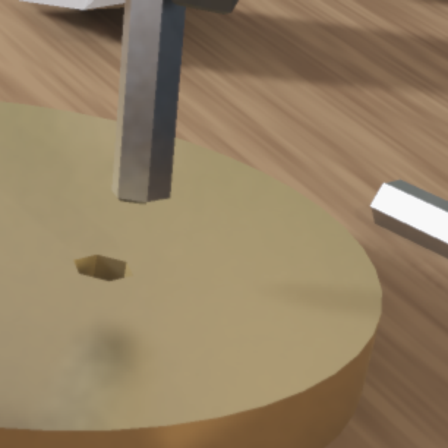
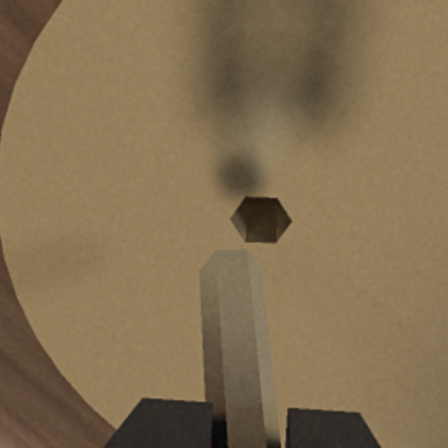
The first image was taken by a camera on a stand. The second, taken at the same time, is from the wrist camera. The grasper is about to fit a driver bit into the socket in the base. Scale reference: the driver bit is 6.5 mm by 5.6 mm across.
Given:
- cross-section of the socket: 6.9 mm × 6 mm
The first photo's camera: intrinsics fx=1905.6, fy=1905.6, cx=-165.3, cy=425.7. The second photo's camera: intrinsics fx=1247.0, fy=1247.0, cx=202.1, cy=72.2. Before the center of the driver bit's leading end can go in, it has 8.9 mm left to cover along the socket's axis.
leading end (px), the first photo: (140, 197)
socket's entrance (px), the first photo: (103, 267)
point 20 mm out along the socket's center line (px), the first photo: (130, 92)
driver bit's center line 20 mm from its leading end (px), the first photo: (154, 7)
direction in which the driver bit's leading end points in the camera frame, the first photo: [-0.01, 0.93, 0.37]
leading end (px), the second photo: (230, 268)
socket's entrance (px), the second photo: (260, 220)
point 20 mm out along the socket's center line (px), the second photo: (252, 336)
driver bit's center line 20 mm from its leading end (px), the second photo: (241, 417)
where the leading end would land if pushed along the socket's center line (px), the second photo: (235, 220)
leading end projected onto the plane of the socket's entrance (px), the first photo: (128, 273)
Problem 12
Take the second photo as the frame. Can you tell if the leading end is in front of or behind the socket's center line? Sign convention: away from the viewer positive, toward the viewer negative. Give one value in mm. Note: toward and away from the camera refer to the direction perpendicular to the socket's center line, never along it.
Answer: 0
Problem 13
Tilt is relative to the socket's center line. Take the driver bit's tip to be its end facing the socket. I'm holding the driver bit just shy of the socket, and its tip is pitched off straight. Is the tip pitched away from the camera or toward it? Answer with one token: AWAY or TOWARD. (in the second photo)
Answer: TOWARD
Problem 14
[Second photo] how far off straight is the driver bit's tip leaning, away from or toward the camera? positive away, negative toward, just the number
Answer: -5°
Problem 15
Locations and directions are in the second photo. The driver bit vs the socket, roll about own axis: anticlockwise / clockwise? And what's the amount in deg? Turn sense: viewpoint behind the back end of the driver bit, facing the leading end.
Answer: clockwise, 2°
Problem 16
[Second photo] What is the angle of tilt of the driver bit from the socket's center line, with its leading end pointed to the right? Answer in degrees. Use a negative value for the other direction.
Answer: -7
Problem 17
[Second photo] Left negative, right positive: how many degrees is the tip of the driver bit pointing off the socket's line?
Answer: -7°
